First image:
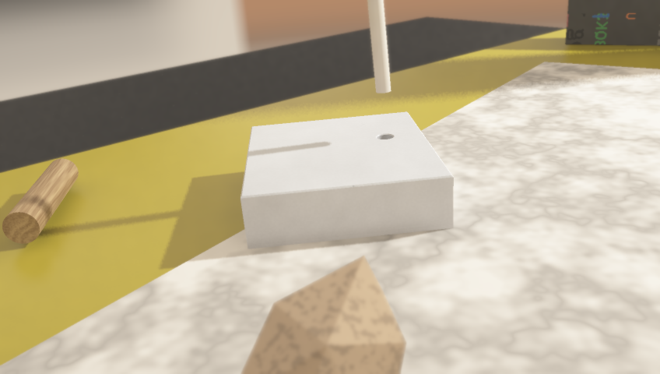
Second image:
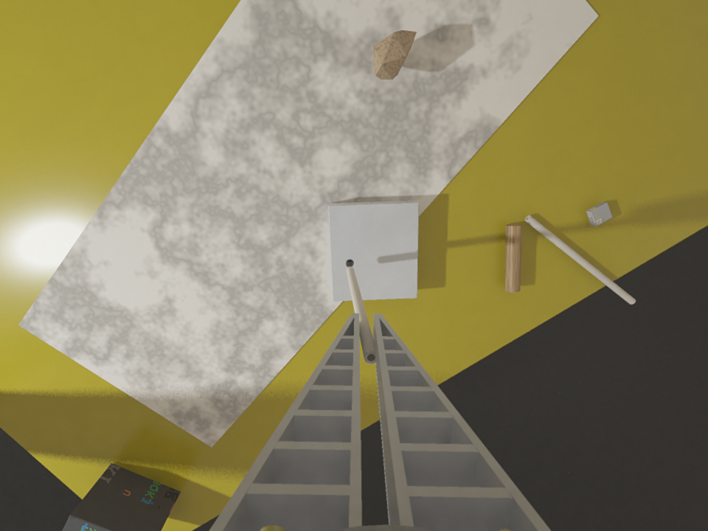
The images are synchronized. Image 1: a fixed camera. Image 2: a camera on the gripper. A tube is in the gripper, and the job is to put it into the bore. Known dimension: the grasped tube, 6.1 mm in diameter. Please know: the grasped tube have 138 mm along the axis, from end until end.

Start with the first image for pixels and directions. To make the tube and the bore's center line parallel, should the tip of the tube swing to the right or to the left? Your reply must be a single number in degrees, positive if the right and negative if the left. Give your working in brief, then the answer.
Tip at (383, 91)
30 mm back along its center line: (376, 16)
If it were straight, that would be at (380, 16)
The difference has a component of 3.5 px to the left
At about 2.55 px/mm, that's 3.5 / 2.55 = 1.4 mm
Its rear end leans asin(1.4 / 30) = 3° that way, so its tip points to the right
Final answer: -3
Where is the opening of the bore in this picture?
(385, 136)
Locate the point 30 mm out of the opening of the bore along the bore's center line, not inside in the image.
(381, 66)
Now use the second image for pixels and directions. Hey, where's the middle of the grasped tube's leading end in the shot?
(350, 270)
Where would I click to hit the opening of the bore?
(350, 263)
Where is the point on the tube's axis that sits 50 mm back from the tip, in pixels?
(355, 290)
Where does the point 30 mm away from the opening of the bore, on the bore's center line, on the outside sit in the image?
(350, 273)
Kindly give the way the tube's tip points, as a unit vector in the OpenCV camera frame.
[-0.08, -0.26, 0.96]
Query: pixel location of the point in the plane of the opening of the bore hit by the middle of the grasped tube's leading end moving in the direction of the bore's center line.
(349, 264)
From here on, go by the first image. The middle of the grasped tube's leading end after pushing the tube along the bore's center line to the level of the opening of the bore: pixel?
(385, 136)
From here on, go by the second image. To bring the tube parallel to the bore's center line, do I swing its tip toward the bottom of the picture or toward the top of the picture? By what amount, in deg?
0°
